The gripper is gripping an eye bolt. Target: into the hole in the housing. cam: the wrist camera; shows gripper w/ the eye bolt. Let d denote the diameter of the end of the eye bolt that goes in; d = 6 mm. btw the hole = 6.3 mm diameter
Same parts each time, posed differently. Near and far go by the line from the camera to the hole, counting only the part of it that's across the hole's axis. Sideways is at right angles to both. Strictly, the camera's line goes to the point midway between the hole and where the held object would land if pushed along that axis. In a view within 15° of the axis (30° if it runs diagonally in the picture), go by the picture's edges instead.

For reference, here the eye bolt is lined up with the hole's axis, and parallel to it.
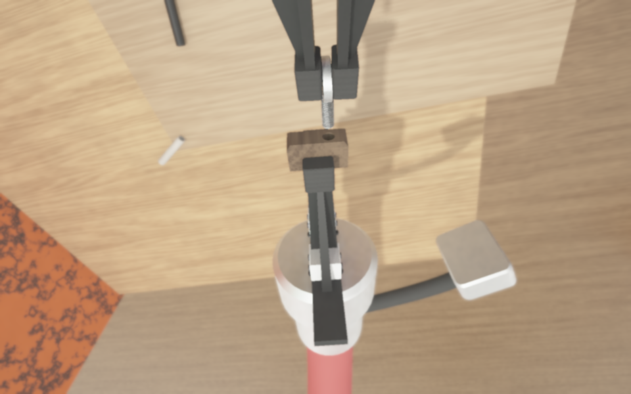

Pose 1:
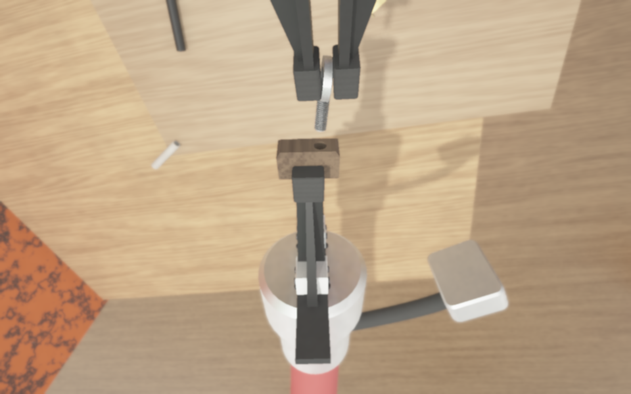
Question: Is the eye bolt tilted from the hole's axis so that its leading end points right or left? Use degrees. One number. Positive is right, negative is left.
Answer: -6.1
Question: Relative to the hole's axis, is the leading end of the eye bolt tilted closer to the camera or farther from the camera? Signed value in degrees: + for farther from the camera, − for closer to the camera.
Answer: -6.5
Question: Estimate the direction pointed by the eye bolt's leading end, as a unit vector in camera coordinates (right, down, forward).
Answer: [-0.09, 0.76, 0.65]

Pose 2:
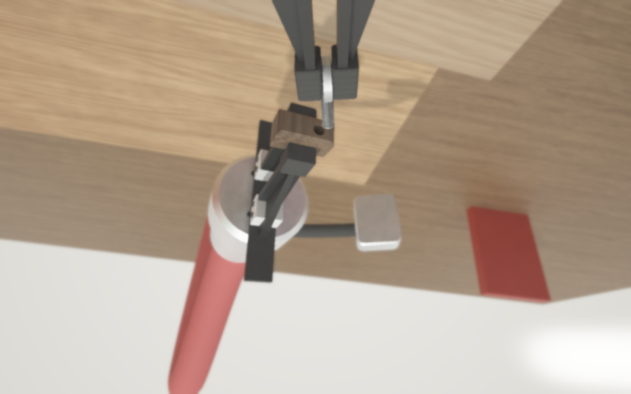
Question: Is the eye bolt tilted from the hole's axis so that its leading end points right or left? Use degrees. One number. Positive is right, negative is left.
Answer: 32.9
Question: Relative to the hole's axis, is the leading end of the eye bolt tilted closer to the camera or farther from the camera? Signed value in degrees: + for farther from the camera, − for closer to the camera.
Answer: -7.5
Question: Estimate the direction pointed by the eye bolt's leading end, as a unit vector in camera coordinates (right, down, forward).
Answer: [0.06, 0.65, 0.76]

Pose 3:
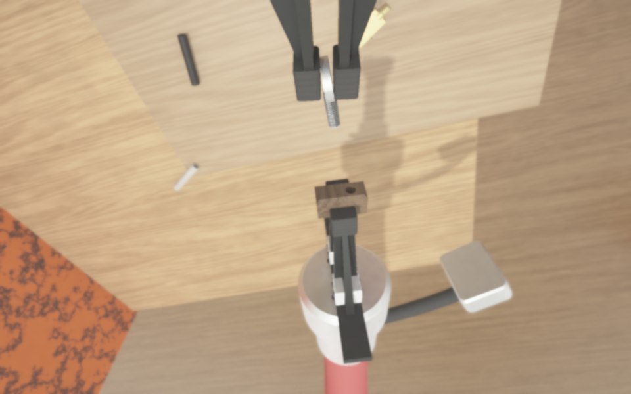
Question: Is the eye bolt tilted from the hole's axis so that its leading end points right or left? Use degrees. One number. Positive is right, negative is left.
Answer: 5.7
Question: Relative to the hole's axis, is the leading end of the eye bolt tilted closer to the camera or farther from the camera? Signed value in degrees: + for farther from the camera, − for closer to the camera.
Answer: 0.5
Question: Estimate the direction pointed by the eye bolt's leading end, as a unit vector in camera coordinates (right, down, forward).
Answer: [0.18, 0.63, 0.75]

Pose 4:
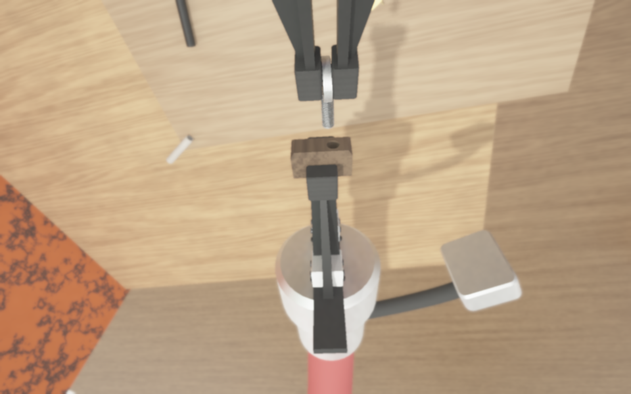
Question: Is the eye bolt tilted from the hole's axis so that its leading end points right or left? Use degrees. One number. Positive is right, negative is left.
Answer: 0.0
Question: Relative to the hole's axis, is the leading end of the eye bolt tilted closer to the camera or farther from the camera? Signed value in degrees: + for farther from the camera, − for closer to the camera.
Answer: 0.0
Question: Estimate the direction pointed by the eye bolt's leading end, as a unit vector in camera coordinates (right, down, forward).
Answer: [0.06, 0.65, 0.76]

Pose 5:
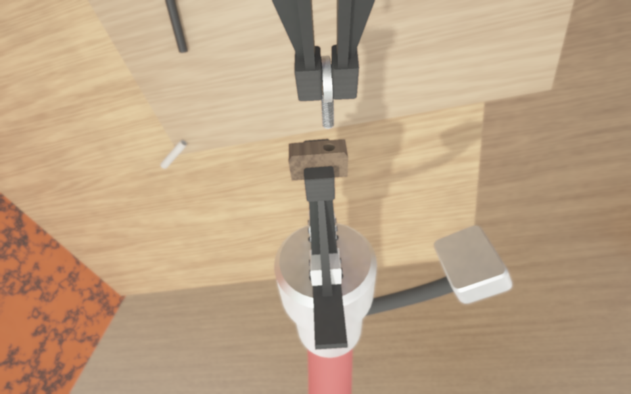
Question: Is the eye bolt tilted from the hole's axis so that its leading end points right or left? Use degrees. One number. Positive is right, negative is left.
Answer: 0.1
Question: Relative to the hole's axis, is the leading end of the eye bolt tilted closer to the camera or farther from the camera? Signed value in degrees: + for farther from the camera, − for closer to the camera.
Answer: 0.2
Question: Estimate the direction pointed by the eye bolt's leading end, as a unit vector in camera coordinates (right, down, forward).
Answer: [0.06, 0.65, 0.76]
